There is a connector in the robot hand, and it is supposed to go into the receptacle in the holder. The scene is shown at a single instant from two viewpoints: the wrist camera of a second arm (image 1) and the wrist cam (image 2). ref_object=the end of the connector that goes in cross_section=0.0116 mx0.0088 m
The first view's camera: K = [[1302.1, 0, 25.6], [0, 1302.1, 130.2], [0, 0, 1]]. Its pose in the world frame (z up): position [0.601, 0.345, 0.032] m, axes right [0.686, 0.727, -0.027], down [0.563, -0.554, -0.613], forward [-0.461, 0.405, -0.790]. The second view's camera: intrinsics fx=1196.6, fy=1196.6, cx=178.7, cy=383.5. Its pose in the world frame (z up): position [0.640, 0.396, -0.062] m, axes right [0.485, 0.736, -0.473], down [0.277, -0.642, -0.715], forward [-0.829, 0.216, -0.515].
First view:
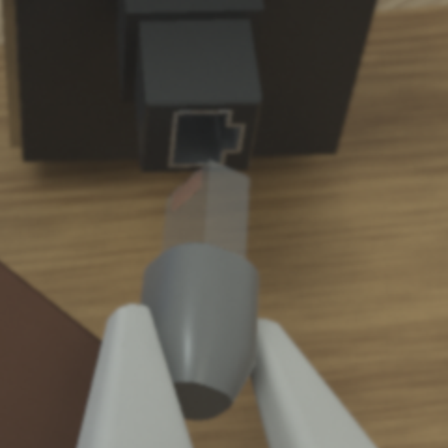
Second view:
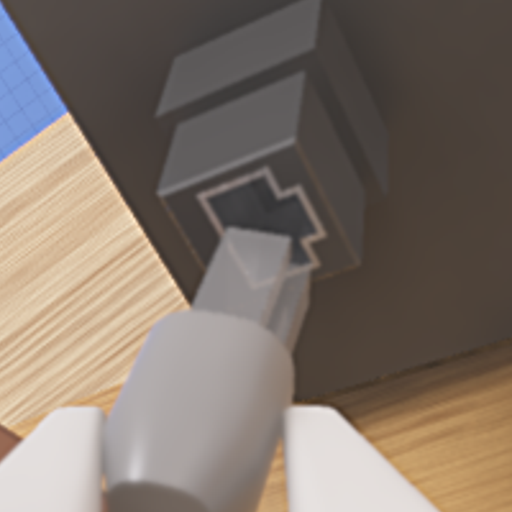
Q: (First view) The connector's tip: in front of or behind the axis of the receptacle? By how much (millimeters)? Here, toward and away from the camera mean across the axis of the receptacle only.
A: behind, 1 mm
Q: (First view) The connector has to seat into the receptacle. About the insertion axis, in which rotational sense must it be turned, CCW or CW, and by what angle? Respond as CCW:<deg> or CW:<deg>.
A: CCW:28
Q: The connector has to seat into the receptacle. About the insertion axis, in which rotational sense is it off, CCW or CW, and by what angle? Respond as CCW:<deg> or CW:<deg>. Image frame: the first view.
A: CW:28
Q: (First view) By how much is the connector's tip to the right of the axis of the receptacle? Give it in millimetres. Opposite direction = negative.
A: 0
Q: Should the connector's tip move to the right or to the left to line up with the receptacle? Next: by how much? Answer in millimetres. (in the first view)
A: 0 mm
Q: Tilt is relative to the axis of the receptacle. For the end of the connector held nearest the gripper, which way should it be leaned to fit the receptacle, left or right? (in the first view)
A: right
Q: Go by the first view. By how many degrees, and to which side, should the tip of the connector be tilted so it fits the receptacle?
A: 9° to the left
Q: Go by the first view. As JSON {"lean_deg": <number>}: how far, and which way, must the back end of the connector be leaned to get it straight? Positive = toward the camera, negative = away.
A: {"lean_deg": -2}
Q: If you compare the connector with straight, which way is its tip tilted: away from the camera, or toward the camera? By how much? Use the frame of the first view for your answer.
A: Away from the camera, 2 degrees
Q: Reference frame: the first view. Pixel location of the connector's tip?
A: [207, 186]
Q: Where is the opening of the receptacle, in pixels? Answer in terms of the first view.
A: [199, 139]
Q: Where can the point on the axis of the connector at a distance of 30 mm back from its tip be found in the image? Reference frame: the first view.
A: [193, 370]
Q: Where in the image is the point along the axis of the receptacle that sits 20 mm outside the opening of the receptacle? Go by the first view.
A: [212, 253]
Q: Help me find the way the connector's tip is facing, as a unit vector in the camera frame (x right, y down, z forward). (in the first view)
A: [0.15, -0.77, 0.62]
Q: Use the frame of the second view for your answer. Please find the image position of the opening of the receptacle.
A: [259, 230]
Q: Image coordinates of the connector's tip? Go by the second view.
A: [258, 276]
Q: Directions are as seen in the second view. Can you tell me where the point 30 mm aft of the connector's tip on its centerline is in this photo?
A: [175, 483]
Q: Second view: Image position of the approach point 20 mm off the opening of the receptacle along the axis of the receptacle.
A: [240, 342]
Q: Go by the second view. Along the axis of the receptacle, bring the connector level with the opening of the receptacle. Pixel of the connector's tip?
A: [265, 233]
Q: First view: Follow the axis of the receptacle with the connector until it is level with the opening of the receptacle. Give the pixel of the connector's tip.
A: [202, 141]
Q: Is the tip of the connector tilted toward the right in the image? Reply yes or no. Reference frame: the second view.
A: yes
